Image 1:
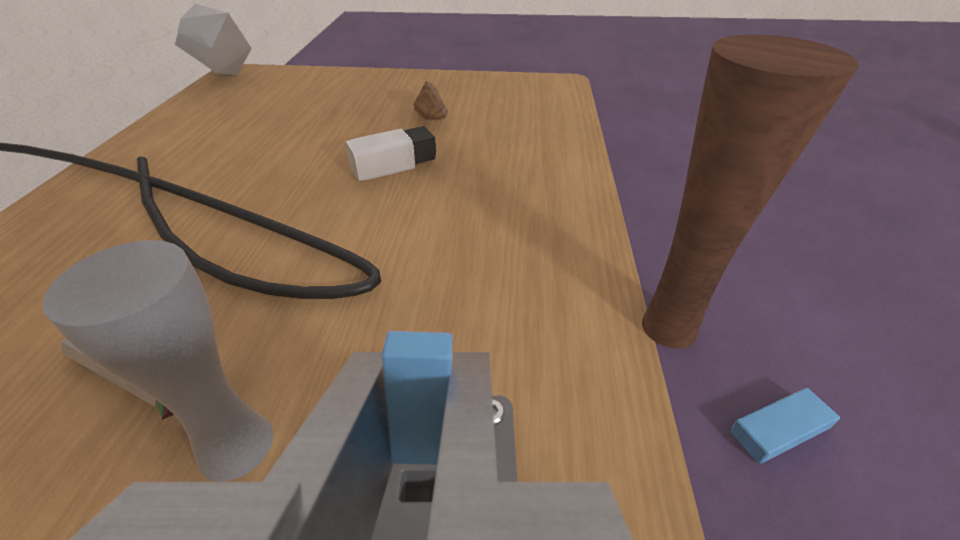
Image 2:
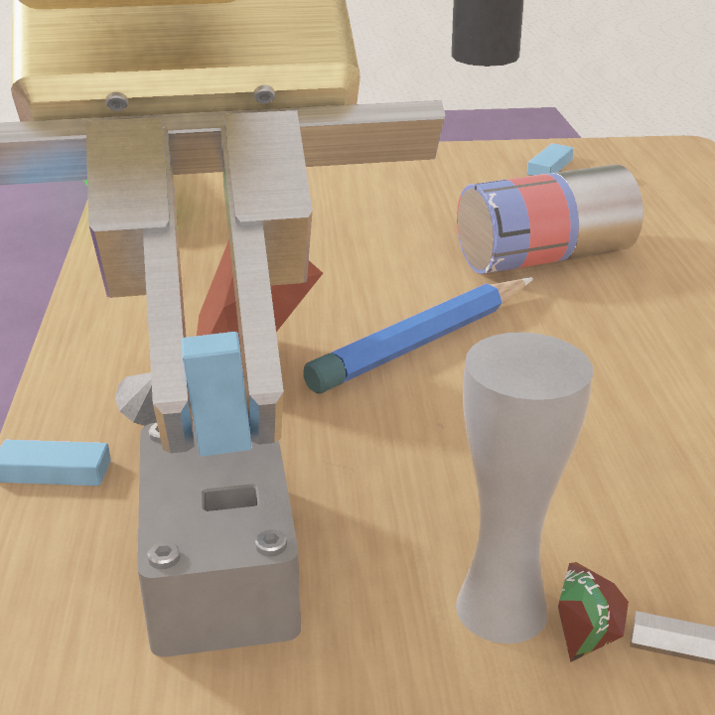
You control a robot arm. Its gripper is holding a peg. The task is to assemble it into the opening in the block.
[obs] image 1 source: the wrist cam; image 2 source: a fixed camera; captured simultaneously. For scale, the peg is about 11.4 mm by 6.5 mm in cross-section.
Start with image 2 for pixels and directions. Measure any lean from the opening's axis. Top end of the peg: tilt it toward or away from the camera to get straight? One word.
away
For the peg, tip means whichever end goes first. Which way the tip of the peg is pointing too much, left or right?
It points too much to the right.
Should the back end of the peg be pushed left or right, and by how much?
Right, 2°
